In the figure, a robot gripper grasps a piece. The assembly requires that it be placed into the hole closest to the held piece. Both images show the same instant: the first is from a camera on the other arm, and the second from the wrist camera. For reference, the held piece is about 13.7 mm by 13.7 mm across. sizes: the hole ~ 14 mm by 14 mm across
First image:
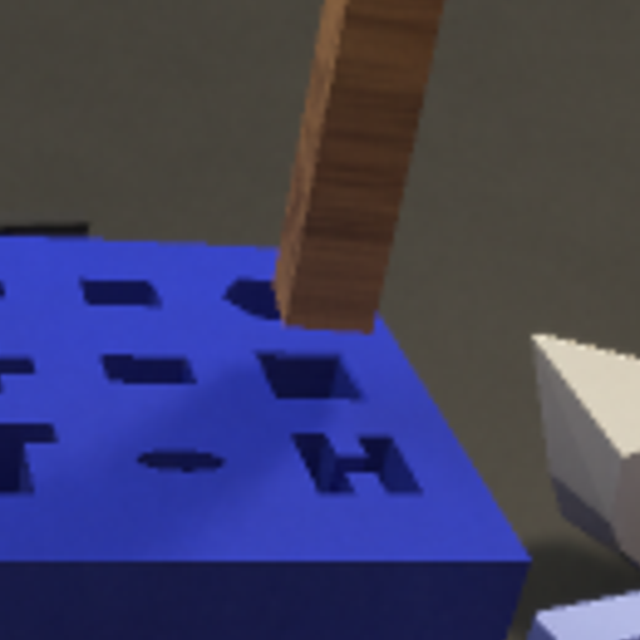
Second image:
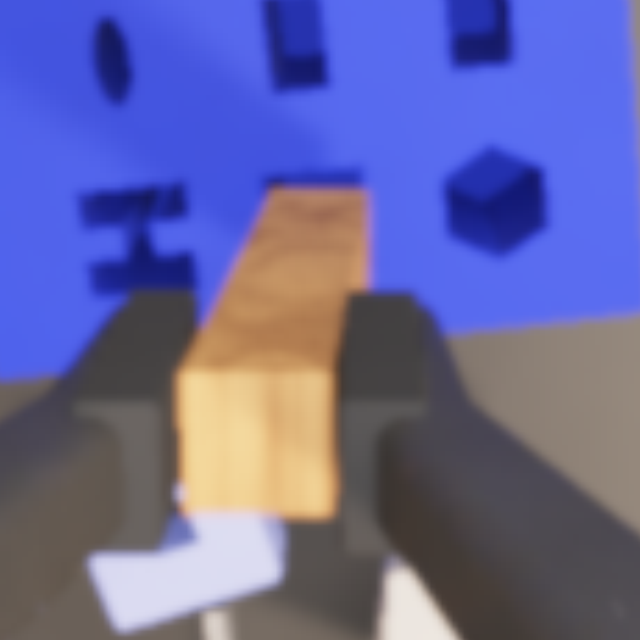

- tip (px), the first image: (321, 308)
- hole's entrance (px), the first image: (309, 374)
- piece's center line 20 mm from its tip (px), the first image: (345, 191)
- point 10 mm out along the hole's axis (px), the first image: (321, 318)
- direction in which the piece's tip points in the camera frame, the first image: [-0.13, 0.83, 0.54]
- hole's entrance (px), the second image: (316, 221)
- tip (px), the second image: (321, 238)
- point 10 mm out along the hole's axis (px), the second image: (314, 237)
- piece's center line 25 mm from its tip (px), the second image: (308, 281)
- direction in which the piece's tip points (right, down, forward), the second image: [0.04, -0.25, 0.97]
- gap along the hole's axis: 11.1 mm
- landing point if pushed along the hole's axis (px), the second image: (323, 221)
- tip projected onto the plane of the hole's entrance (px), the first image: (308, 371)
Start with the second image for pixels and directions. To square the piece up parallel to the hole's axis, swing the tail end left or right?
right
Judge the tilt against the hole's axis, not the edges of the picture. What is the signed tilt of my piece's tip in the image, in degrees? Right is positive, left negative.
2°
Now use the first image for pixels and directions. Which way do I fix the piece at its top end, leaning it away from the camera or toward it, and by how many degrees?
Away from the camera, 2°
